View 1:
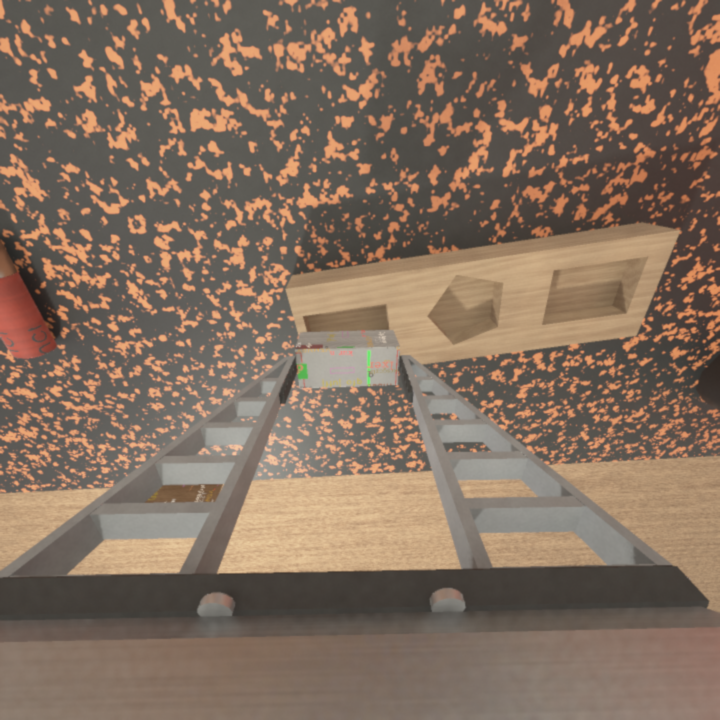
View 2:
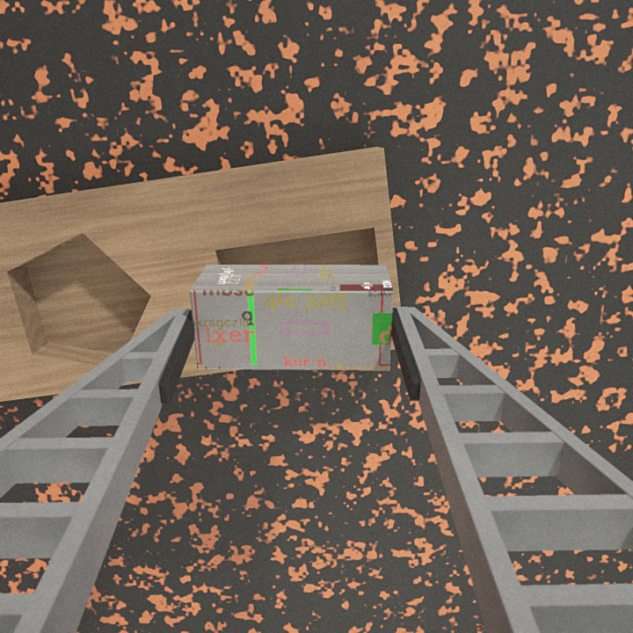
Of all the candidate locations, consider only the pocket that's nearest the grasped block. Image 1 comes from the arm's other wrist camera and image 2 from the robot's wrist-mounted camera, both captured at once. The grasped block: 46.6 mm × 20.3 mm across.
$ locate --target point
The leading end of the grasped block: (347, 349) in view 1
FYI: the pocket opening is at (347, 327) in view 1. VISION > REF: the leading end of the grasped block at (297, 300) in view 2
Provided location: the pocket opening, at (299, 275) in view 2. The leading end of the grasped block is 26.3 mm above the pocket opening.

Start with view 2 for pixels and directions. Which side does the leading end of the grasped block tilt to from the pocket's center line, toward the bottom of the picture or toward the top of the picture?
up

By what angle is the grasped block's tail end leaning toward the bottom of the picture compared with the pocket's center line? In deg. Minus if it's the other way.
6

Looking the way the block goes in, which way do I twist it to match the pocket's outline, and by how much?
Counterclockwise, 8°

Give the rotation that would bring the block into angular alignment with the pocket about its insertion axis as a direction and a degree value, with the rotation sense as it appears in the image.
anticlockwise 8 deg

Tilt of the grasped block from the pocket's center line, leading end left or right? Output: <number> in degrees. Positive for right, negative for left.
1
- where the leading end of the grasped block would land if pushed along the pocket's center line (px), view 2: (300, 278)
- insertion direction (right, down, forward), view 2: [0.01, -0.29, 0.96]

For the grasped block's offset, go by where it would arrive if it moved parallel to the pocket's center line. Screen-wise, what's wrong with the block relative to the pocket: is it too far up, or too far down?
It's too far down on the screen.

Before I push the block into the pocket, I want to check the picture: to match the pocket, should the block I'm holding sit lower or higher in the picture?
higher
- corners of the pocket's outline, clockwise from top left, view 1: (302, 316), (387, 303), (390, 338), (311, 349)
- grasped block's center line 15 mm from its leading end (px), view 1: (348, 362)
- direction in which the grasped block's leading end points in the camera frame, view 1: [-0.06, -0.46, 0.88]
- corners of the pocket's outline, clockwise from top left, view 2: (215, 250), (374, 227), (382, 299), (228, 320)
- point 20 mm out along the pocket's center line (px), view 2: (297, 291)
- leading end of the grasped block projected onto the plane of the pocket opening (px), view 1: (347, 325)
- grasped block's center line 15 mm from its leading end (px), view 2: (293, 322)
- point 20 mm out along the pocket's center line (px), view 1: (347, 344)
